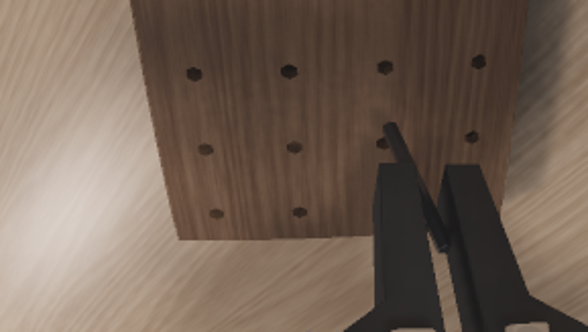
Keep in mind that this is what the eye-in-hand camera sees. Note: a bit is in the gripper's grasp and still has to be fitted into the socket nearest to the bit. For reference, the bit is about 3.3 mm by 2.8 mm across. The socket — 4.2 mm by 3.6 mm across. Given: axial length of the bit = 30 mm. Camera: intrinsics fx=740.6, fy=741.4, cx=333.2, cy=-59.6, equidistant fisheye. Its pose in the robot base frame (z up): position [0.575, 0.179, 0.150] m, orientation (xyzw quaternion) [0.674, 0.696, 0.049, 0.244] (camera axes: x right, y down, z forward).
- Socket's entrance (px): (385, 67)
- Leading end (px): (388, 126)
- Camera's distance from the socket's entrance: 16.4 cm
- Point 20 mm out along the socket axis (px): (395, 123)
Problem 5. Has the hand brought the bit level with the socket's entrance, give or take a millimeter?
No
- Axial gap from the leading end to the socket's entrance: 19.1 mm
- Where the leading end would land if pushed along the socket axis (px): (379, 73)
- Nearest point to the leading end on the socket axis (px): (394, 120)
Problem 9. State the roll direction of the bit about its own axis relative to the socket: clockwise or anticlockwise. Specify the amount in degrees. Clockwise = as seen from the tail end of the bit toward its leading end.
Can't tell exactly from this view: probably between 22° clockwise and 17° anticlockwise. A closer look or another angle would help.
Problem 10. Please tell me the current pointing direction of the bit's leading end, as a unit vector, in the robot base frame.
[-0.21, -0.53, -0.82]
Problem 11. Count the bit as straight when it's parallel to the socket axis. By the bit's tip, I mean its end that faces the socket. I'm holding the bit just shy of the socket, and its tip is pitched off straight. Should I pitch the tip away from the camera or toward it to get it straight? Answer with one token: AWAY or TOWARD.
AWAY
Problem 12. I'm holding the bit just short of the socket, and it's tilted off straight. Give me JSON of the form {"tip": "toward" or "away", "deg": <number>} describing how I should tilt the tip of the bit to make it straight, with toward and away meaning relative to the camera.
{"tip": "away", "deg": 14}
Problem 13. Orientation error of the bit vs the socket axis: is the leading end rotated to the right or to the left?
Left
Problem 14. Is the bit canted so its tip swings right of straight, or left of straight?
Left
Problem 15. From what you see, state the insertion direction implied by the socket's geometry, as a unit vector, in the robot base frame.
[0.00, -0.31, -0.95]
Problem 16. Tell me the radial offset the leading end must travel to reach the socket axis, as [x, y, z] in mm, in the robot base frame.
[-1.4, 1.1, -0.4]
